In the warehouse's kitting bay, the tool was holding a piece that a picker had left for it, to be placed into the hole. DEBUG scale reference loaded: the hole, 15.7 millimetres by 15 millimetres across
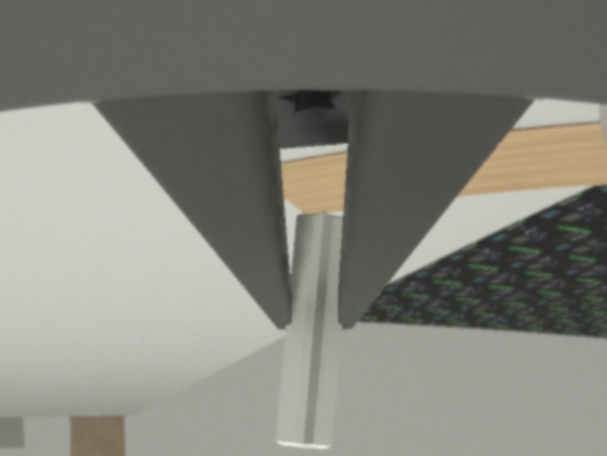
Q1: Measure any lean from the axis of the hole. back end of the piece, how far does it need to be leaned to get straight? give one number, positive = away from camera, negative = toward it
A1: -3°
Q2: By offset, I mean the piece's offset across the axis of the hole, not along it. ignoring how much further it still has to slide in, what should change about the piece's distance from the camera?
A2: make it closer
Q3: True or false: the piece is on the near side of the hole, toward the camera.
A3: False
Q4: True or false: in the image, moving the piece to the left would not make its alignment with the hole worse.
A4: True
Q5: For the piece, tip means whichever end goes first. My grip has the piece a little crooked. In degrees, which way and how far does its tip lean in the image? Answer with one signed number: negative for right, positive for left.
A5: -7°
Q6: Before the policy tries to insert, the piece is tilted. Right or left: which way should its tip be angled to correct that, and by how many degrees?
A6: Left, 7 degrees
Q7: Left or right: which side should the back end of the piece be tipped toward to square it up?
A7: Right
